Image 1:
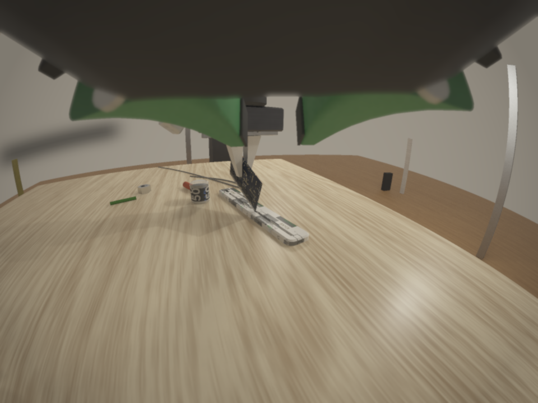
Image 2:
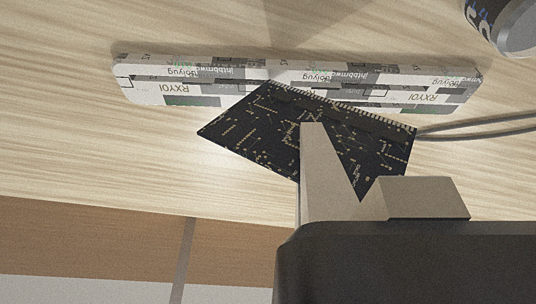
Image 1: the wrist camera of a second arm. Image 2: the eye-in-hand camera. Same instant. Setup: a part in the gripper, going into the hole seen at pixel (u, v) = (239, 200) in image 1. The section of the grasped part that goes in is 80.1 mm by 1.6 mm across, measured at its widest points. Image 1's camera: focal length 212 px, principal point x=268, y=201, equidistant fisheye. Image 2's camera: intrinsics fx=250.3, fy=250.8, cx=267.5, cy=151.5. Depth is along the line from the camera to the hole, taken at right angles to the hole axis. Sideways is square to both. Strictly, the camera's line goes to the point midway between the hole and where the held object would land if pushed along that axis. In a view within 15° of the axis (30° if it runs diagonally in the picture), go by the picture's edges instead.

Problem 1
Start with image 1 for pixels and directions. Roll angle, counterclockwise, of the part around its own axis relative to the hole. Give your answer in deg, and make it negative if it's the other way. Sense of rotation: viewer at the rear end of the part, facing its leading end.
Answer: 2.6
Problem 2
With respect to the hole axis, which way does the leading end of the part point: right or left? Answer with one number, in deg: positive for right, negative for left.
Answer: -5.7
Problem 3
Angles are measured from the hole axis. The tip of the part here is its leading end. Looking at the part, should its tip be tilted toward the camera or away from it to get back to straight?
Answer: toward
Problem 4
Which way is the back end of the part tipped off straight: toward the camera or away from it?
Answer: The back end is tipped toward the camera.
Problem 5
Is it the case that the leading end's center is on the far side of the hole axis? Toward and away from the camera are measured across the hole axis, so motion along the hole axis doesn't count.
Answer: no
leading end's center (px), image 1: x=241, y=191
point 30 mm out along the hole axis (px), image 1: x=239, y=182
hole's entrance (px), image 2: x=359, y=86
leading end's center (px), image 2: x=335, y=102
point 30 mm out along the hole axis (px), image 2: x=372, y=123
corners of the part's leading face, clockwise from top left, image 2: x=272, y=79, x=413, y=126, x=411, y=129, x=272, y=82
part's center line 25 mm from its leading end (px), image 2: x=315, y=126
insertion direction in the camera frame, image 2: [0.00, -0.80, 0.60]
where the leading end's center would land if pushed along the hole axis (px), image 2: x=329, y=77
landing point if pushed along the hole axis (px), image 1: x=242, y=204
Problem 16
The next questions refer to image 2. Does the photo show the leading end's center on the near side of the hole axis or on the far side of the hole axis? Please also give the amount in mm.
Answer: near side, 14.3 mm
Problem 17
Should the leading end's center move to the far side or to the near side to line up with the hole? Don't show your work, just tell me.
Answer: far side
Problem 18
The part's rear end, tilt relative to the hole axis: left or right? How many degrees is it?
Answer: left, 23.2°
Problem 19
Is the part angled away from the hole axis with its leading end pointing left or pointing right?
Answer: right
